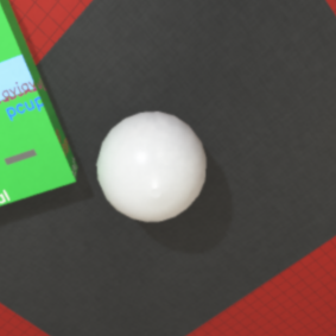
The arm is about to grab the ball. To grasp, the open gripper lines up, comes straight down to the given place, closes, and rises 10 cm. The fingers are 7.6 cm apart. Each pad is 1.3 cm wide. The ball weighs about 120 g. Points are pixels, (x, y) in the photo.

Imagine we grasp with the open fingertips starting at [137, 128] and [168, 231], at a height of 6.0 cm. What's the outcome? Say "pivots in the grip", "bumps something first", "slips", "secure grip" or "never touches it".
slips
